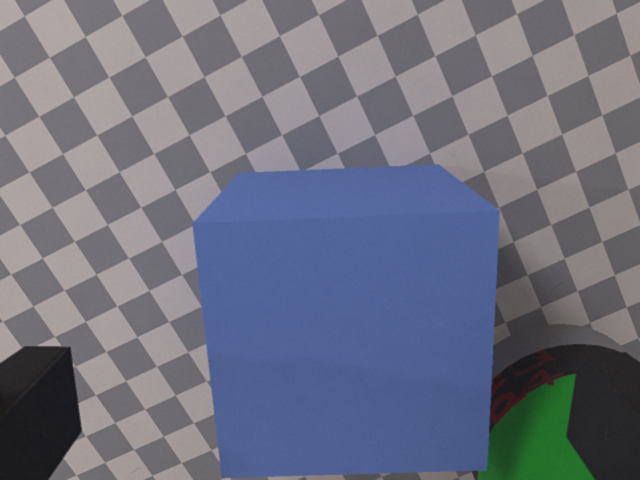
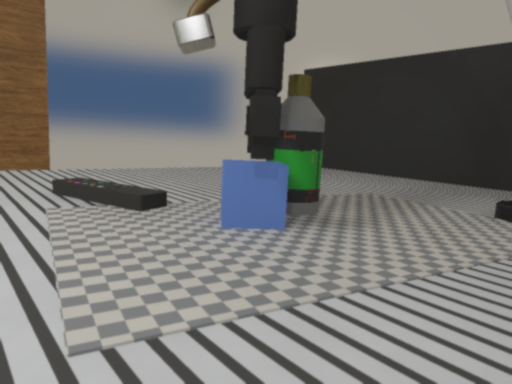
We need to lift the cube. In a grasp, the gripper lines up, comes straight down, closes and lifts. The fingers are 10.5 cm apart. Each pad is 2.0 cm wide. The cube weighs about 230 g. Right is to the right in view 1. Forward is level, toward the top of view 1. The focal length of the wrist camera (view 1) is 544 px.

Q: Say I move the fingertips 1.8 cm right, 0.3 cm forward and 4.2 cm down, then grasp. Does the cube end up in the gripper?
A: Yes.

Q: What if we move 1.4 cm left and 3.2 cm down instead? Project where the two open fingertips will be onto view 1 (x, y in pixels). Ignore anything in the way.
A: (76, 324) and (467, 328)

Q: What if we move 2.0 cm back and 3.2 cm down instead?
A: (136, 389) and (512, 393)
